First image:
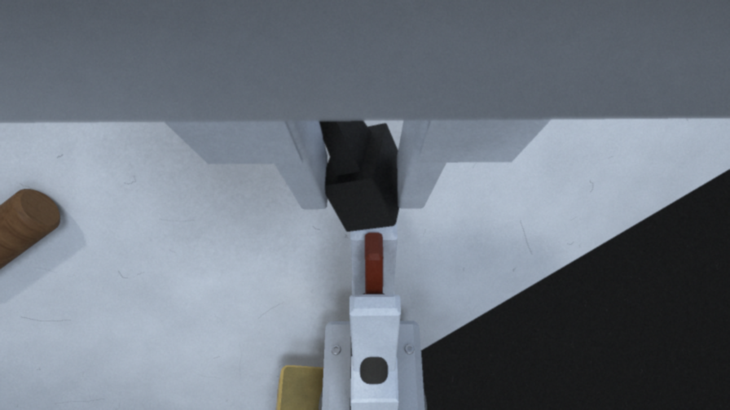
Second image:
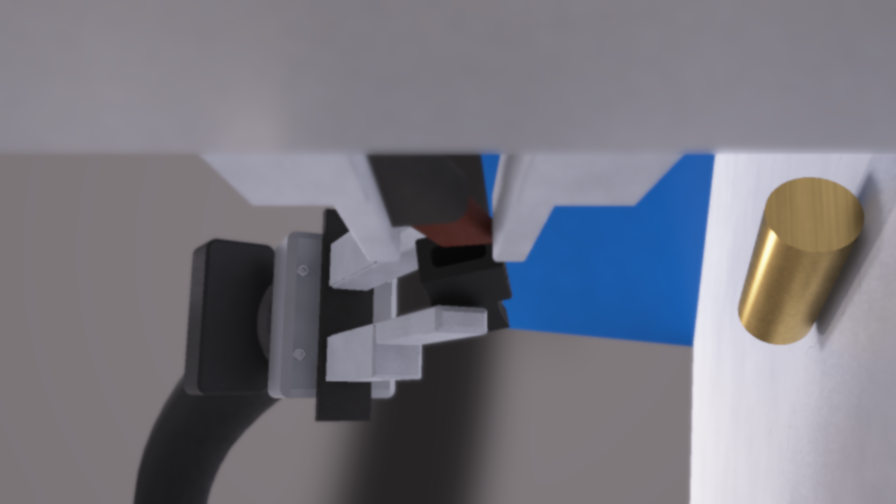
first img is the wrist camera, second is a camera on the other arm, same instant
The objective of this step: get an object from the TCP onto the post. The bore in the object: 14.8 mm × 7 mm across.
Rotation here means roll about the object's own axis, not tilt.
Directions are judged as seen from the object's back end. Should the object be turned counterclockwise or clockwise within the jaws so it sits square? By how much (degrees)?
12 degrees counterclockwise
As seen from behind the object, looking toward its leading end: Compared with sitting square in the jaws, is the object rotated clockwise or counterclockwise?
clockwise
